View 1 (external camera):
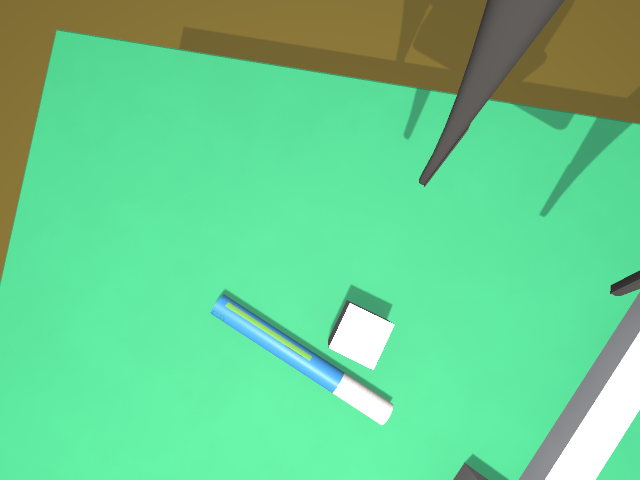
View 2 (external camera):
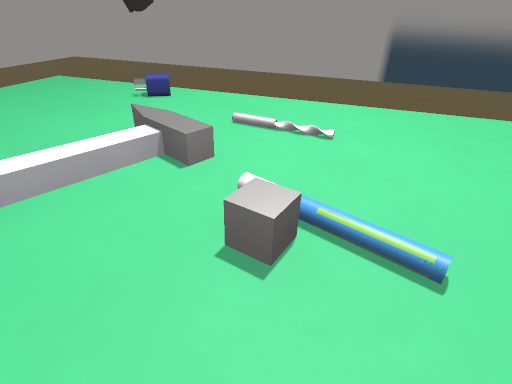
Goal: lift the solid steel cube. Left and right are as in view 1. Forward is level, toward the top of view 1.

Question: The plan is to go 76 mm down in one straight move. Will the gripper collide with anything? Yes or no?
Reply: No
